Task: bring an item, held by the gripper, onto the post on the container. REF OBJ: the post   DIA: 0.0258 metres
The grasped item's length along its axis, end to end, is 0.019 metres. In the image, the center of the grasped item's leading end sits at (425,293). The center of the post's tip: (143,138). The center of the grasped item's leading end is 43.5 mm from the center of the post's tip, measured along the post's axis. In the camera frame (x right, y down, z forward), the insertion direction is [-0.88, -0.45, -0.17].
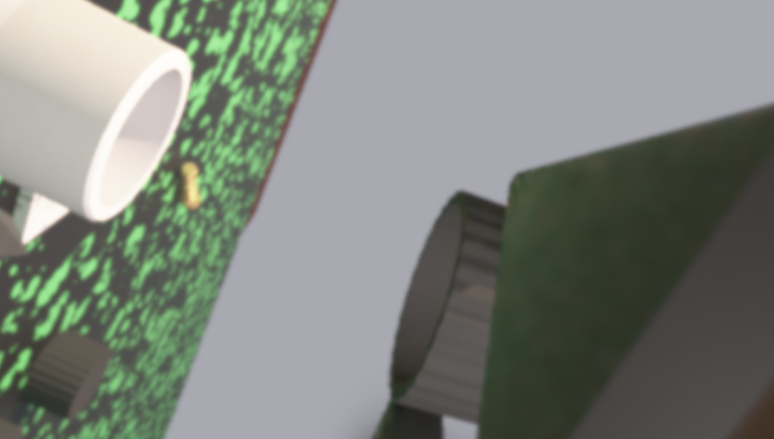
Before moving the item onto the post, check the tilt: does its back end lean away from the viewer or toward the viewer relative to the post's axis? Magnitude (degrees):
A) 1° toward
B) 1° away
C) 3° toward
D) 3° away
D
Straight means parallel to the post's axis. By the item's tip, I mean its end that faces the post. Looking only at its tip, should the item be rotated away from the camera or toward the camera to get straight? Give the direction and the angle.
Away from the camera, 3°
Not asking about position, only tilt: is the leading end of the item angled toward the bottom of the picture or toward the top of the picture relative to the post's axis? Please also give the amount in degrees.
down, 9°
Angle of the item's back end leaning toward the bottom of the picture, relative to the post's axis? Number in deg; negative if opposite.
-9
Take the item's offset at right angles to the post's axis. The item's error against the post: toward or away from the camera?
Toward
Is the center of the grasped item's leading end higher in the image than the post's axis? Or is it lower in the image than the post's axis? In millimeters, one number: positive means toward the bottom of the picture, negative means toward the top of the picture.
2
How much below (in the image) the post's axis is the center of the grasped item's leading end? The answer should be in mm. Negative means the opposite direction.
2
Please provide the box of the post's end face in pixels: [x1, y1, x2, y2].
[90, 56, 189, 219]
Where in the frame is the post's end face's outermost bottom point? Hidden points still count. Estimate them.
(100,219)
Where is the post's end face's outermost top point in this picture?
(186,59)
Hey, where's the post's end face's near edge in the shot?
(116,124)
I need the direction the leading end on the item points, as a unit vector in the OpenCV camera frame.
[-0.92, -0.31, -0.23]
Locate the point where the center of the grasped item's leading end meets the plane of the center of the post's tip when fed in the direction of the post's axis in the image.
(127,147)
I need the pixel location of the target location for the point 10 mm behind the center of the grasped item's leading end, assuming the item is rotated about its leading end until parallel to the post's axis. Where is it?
(487,324)
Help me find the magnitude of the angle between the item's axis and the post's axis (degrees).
9°
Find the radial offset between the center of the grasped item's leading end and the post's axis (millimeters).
5 mm
